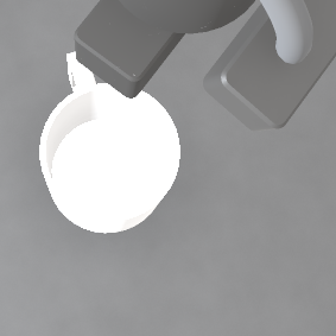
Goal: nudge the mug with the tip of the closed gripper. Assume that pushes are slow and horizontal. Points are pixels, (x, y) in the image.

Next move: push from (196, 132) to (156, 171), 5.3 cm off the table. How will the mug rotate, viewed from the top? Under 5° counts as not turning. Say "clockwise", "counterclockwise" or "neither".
clockwise
